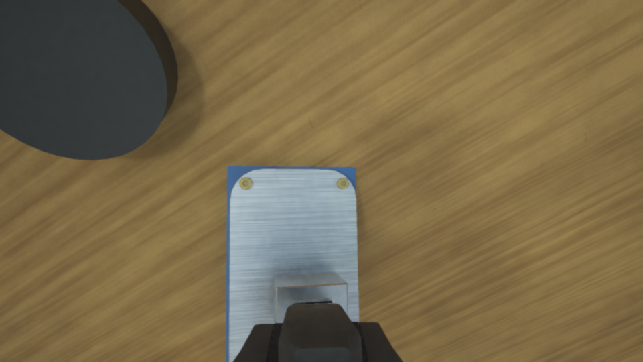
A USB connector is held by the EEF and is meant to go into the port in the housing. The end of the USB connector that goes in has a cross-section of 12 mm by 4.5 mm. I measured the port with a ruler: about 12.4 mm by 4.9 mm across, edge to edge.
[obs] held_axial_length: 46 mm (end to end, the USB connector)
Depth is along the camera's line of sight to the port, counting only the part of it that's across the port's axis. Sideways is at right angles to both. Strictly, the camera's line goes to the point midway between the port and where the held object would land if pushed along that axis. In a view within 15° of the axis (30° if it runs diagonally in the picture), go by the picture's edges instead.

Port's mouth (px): (312, 310)
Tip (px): (313, 311)
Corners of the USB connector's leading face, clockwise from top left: (293, 303), (332, 302), (333, 318), (293, 319)
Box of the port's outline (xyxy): [292, 300, 332, 319]
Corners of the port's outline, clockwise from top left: (292, 303), (332, 300), (332, 316), (292, 319)
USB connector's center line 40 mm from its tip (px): (320, 352)
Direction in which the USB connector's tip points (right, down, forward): [-0.06, 0.20, 0.98]
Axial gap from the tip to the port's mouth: 1.1 mm
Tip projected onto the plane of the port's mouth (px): (312, 310)
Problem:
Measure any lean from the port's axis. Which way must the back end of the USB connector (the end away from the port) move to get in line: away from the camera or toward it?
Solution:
Away from the camera
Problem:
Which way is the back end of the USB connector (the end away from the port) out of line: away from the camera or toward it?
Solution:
Toward it
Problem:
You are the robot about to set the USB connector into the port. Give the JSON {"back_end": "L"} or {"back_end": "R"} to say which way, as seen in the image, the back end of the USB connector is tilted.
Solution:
{"back_end": "L"}
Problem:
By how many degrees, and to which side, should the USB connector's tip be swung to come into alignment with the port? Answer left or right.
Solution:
3.4 degrees, left
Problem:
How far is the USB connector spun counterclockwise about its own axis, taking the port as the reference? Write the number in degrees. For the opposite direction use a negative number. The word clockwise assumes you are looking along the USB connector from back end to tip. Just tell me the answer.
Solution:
-0.8
